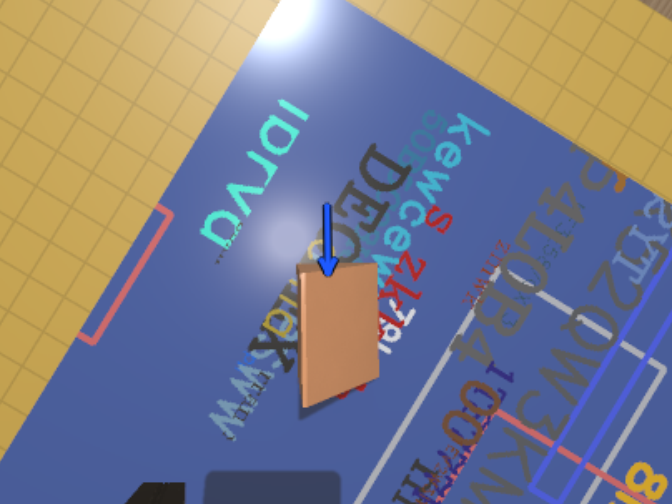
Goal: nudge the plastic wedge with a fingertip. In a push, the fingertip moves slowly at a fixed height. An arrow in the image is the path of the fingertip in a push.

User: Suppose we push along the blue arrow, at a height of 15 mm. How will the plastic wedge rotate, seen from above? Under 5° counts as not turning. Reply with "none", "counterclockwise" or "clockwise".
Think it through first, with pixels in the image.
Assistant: The push goes from [327, 205] to [328, 273].
In the image, it goes mostly down.
The center of mass is at [328, 326].
The push's line passes through the center of mass.
Pushing down, through the center of mass, slides it with almost no turn.
Answer: none
